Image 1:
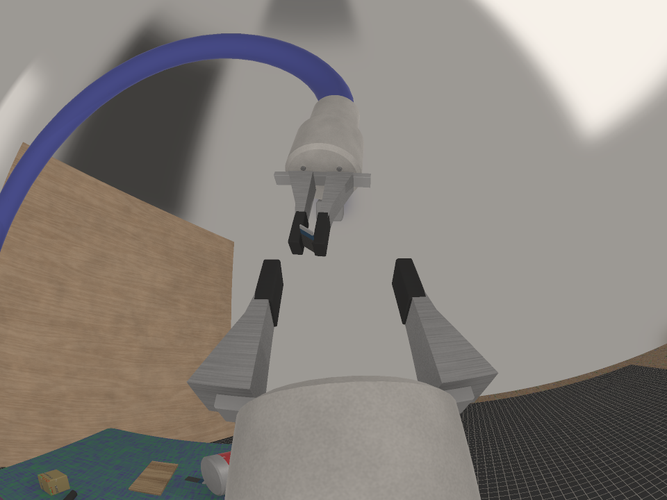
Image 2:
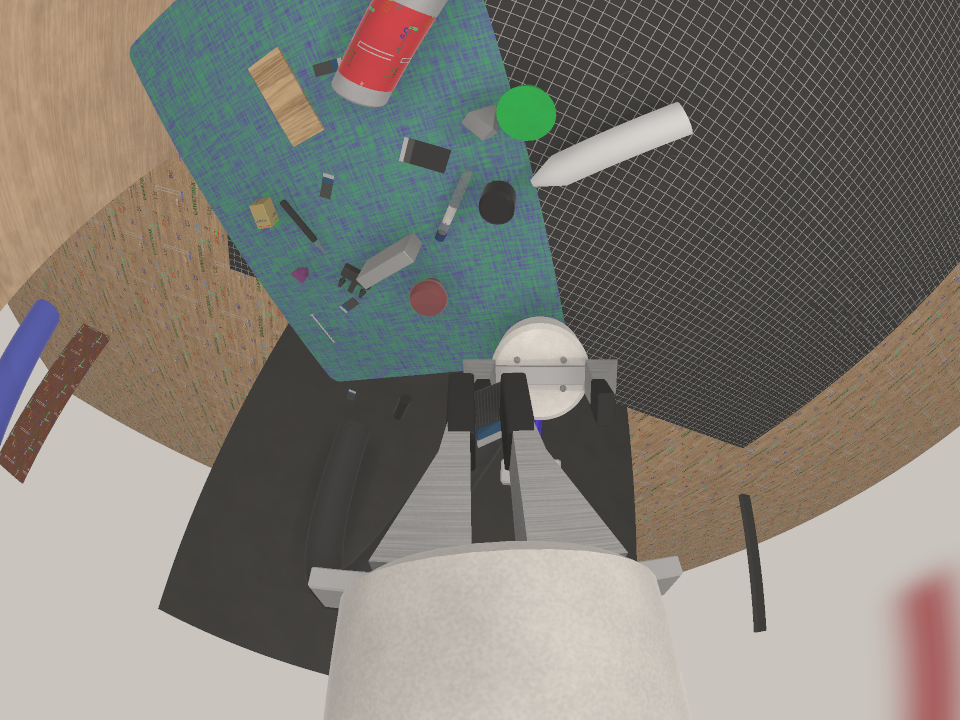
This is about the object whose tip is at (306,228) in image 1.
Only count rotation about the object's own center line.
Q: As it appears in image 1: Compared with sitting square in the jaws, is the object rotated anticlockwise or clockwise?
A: Clockwise
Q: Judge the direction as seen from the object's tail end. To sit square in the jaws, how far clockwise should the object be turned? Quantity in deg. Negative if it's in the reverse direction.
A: 28.3
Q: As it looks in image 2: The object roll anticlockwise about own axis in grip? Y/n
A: Yes
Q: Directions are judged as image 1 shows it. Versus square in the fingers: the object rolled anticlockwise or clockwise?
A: Clockwise
